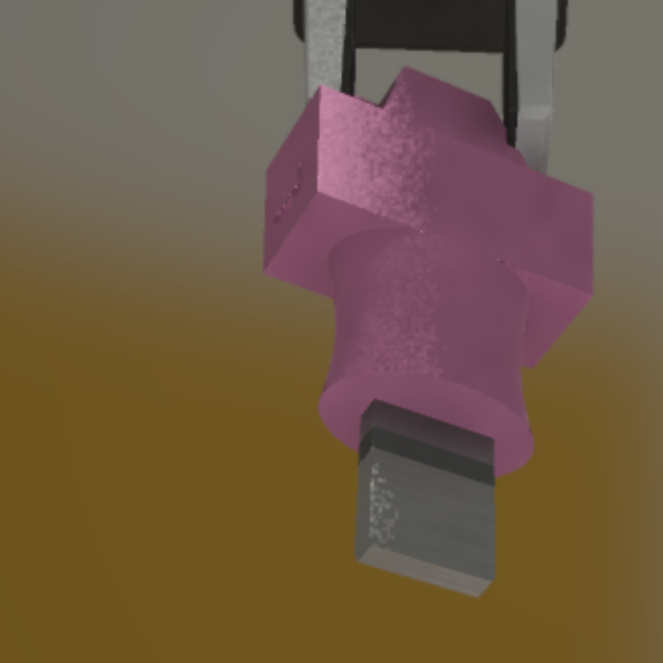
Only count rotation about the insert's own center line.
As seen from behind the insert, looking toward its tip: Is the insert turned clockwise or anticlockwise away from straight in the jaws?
anticlockwise
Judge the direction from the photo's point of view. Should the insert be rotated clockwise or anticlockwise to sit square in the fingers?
anticlockwise
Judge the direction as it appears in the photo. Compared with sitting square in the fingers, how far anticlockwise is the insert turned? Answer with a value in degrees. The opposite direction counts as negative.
-25.9
